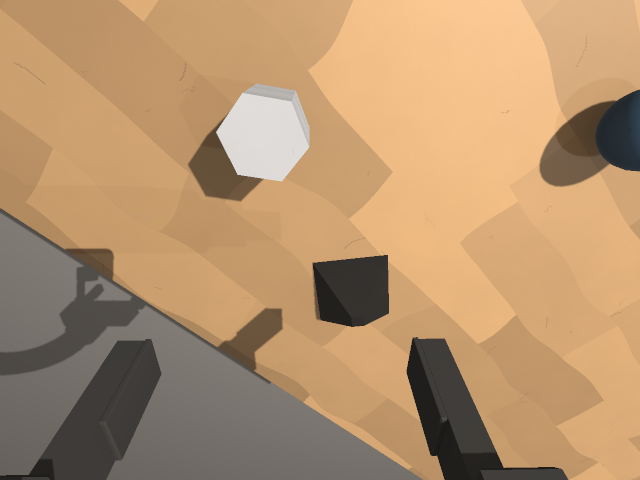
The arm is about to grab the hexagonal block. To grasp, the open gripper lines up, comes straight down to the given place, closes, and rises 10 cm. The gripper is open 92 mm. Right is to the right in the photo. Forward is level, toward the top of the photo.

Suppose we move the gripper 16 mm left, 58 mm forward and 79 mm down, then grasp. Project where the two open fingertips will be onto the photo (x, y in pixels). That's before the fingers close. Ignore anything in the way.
(159, 143) and (350, 144)

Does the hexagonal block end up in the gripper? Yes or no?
Yes
